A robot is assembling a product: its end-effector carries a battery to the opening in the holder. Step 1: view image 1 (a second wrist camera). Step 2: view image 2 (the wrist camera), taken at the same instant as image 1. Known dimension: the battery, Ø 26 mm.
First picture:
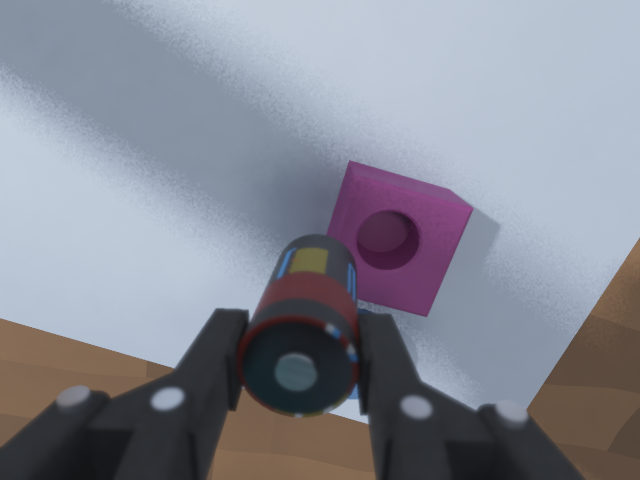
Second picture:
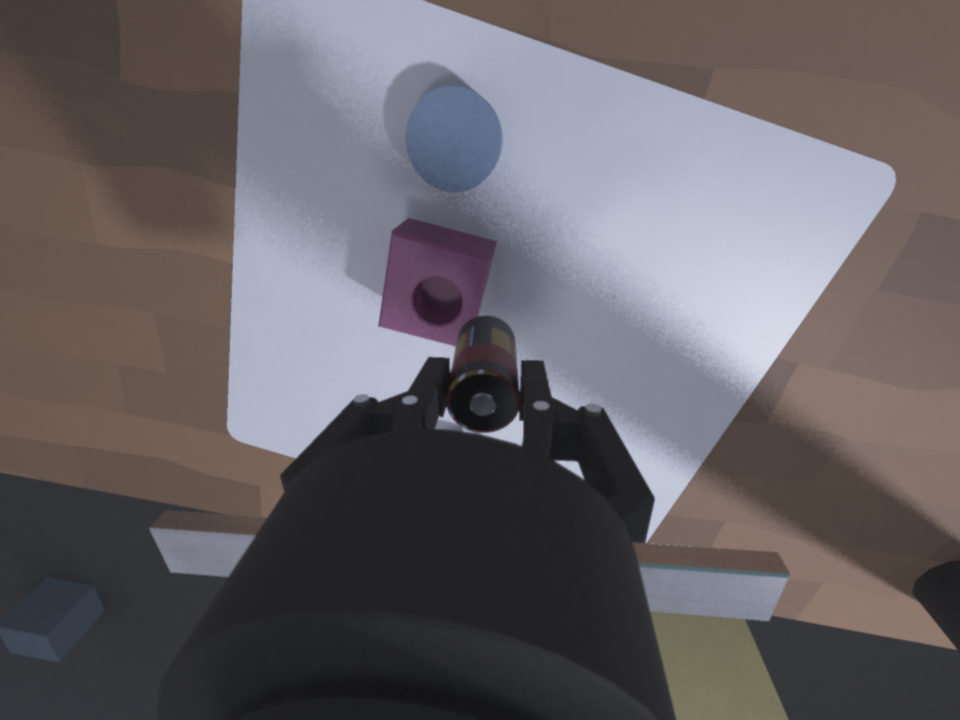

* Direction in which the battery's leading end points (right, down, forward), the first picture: [0.08, -0.34, 0.94]
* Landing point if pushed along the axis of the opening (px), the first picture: (319, 231)
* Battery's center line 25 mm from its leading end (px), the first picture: (308, 310)
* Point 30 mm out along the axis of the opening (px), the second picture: (425, 324)
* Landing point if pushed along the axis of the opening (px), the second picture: (492, 310)
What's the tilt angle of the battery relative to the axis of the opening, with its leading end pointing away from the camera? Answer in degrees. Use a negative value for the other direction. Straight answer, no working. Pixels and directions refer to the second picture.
1
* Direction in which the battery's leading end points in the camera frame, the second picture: [0.03, -0.46, 0.89]
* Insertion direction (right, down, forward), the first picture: [0.02, -0.34, 0.94]
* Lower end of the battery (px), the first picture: (316, 271)
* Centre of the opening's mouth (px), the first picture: (388, 242)
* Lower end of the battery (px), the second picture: (486, 342)
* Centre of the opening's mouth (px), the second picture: (436, 302)
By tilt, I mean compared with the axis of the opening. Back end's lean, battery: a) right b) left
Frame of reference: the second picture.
a
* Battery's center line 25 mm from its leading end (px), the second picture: (484, 369)
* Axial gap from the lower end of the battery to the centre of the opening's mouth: 39.7 mm
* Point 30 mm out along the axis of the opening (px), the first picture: (400, 272)
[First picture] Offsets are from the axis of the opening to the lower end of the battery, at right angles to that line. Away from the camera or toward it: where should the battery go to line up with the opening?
Away from it
